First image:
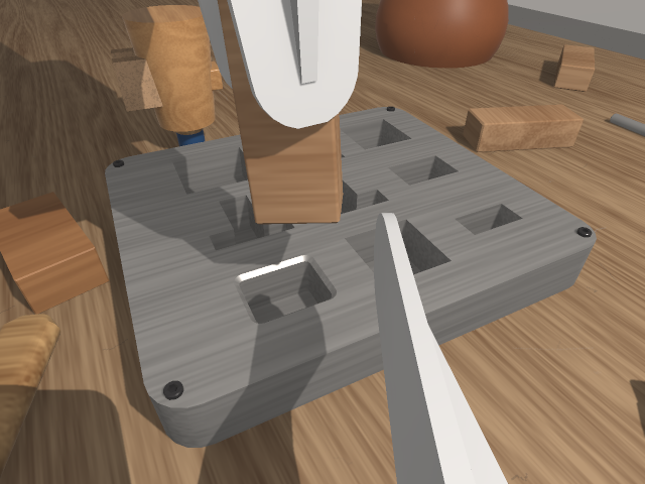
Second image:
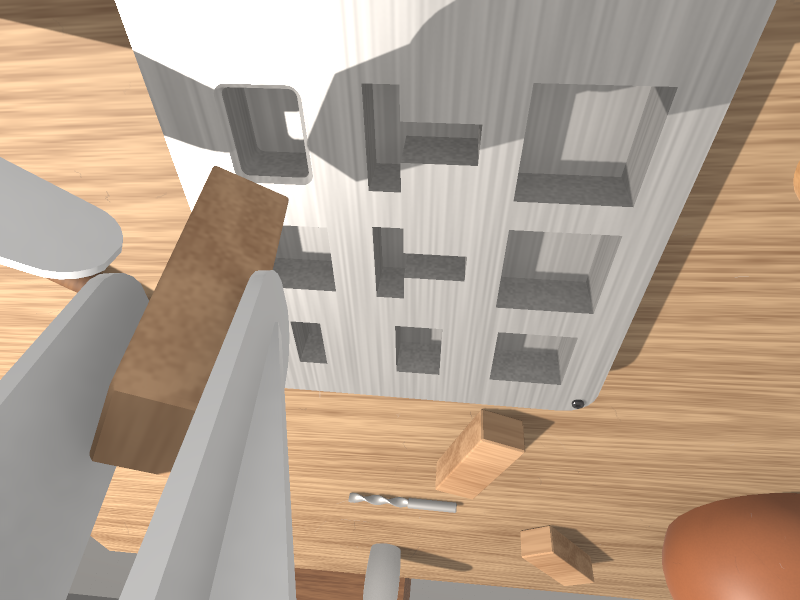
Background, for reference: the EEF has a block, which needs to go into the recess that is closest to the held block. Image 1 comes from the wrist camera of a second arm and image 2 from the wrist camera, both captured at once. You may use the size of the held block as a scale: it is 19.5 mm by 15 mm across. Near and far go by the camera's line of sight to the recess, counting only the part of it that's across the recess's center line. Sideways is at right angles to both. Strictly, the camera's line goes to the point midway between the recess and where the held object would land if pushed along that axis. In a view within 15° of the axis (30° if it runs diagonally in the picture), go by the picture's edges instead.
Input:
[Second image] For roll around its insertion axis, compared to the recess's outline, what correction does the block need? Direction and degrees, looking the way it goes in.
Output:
Counterclockwise 31°
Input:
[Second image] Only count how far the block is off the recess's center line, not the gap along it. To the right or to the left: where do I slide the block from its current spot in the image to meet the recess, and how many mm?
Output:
To the left, 4 mm
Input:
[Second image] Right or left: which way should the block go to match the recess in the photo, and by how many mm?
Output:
Left, 4 mm
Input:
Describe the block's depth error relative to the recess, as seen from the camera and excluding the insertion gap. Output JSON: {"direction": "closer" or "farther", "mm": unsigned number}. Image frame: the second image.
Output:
{"direction": "farther", "mm": 4}
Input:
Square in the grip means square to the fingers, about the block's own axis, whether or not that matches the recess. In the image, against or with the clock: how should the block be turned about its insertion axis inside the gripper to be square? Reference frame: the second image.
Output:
against the clock
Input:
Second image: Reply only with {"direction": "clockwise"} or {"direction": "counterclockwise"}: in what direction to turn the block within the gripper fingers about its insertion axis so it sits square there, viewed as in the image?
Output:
{"direction": "counterclockwise"}
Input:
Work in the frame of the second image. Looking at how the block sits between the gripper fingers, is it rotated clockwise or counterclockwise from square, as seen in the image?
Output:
Clockwise
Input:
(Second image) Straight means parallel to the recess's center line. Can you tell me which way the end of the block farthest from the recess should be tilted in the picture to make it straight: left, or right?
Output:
Left
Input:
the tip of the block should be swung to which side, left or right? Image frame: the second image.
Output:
right
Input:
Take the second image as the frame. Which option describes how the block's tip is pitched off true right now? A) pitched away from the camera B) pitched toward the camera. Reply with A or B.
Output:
A
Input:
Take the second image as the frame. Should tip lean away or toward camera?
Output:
toward
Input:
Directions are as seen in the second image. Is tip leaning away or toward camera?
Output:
away
